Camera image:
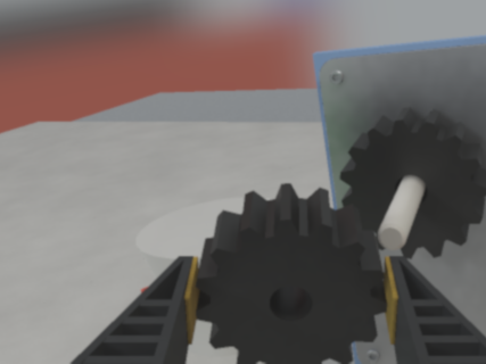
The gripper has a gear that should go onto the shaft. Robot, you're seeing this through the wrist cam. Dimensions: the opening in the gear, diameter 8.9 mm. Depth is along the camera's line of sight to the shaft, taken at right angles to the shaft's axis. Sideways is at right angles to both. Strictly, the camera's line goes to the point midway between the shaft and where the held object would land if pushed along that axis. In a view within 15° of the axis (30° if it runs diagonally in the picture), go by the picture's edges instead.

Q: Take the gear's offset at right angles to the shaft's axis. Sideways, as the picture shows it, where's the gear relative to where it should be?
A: Too far left

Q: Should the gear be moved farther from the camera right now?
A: No

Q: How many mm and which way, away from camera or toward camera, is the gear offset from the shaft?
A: 12.7 mm away from the camera.

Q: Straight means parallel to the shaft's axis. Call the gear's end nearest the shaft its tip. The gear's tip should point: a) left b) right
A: b

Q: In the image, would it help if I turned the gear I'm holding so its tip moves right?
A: Yes
